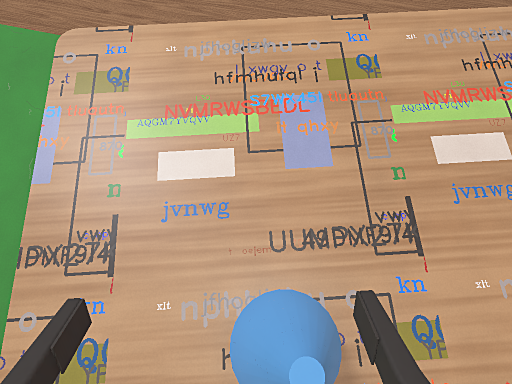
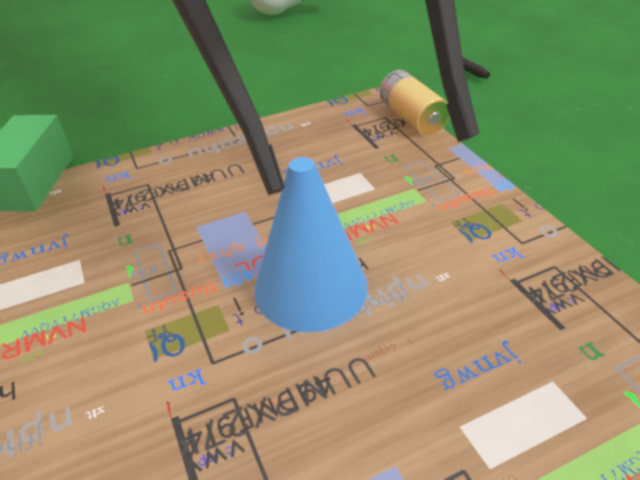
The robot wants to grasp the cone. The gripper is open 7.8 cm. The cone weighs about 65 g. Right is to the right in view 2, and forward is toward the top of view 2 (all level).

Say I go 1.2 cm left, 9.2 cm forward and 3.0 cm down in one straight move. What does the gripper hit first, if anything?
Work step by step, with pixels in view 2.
Path of the gripper's tip: (377, 163) to (341, 115)
Height above the table: 7.8 cm to 4.8 cm
Nothing is in the way.
Answer: Nothing
